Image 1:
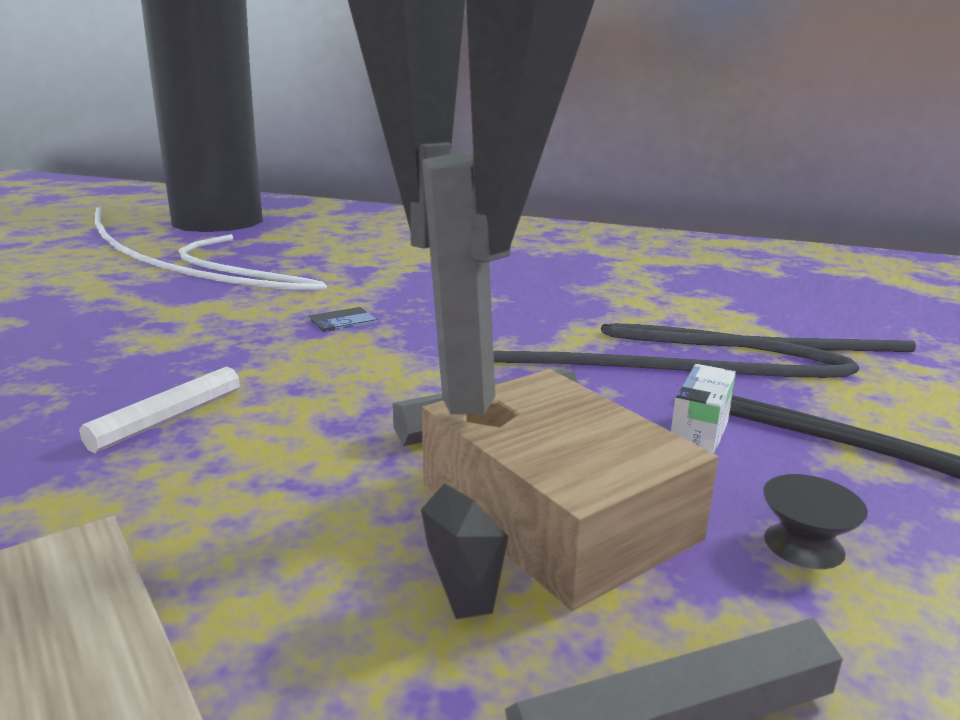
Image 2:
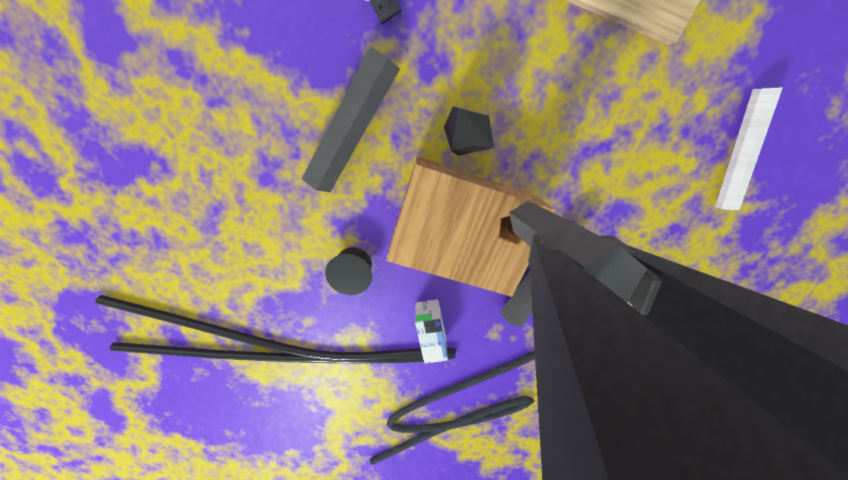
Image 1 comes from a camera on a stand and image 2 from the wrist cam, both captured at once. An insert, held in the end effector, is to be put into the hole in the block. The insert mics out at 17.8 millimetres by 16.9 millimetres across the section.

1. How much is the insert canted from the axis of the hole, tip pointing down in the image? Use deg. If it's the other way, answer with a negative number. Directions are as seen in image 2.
6
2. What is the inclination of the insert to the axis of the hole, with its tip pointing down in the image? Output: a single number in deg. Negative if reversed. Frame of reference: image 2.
6
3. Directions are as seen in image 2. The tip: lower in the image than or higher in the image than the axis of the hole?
higher
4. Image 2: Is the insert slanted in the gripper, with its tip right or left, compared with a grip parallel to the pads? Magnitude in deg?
right, 1°
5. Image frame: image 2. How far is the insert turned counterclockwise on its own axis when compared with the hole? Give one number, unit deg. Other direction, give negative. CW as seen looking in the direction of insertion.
16
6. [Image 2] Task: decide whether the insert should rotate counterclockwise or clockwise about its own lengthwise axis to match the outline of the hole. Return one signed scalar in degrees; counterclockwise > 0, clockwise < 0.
-16
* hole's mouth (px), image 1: [489, 413]
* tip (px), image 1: [468, 401]
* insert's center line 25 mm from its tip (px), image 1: [463, 334]
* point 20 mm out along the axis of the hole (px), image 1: [490, 359]
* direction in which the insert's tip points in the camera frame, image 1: [0.05, 0.88, 0.48]
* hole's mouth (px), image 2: [514, 228]
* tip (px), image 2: [525, 218]
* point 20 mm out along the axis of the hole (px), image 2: [525, 242]
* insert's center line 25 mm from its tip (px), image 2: [542, 229]
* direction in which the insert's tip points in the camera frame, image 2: [0.00, -0.28, 0.96]
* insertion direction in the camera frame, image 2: [0.00, -0.38, 0.92]
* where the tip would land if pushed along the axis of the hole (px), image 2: [521, 214]
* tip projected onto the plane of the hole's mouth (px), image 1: [468, 419]
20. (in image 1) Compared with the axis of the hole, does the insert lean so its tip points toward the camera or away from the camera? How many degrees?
away, 5°
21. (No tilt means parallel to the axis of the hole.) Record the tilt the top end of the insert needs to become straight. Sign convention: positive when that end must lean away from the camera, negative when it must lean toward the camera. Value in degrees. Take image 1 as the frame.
5°
